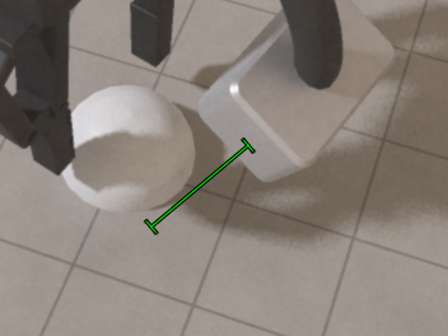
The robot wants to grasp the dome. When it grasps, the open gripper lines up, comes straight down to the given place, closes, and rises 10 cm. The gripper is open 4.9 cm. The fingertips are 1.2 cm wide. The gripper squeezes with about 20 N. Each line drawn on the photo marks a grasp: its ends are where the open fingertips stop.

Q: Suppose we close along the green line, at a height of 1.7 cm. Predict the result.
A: The fingers miss it, and close on air.
